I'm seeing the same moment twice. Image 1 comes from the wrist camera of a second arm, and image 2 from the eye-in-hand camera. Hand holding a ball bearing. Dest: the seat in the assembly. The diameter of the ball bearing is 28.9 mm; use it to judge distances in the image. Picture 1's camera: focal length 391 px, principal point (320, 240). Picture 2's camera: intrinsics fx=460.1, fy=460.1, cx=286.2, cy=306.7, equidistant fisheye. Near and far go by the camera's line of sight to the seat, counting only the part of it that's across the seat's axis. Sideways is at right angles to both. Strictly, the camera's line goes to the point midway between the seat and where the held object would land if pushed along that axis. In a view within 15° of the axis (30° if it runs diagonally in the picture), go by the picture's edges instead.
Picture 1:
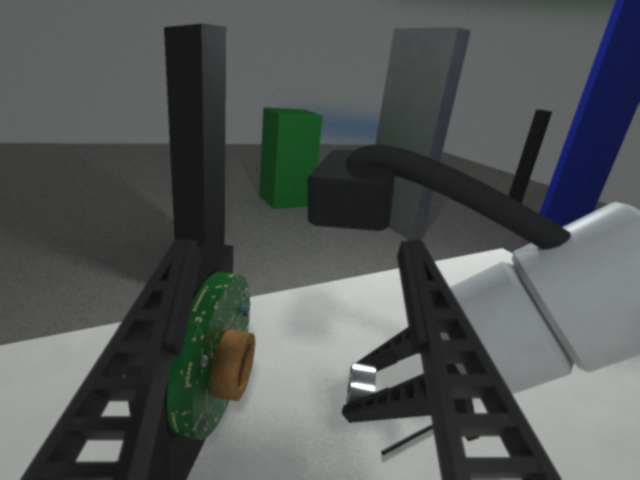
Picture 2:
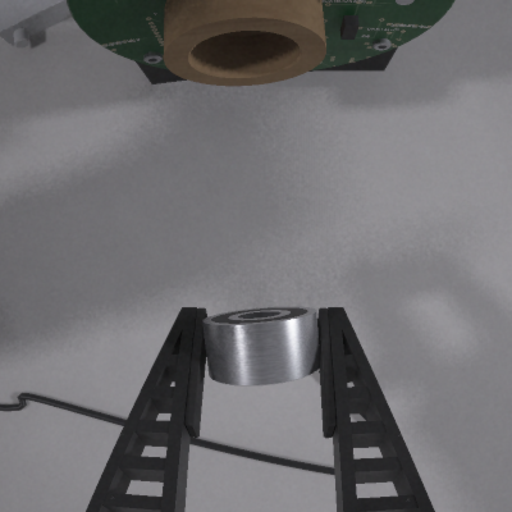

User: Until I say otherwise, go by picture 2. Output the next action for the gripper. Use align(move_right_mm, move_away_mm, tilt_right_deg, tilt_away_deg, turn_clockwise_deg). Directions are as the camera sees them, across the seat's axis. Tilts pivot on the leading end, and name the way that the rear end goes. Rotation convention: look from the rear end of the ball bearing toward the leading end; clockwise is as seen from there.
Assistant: align(0.0, 0.2, -1, -1, 0)
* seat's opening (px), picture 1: (245, 366)
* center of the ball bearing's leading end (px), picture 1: (349, 385)
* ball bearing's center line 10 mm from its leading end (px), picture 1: (364, 388)
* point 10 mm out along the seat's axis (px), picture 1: (260, 369)
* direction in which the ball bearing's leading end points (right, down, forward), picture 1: [-0.98, -0.17, 0.06]
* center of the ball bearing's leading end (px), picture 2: (259, 314)
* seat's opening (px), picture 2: (245, 56)
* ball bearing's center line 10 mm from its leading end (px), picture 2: (263, 353)
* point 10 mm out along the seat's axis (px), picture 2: (246, 90)
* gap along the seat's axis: 68.5 mm
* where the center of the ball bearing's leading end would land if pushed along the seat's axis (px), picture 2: (245, 56)
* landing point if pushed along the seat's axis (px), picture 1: (245, 366)
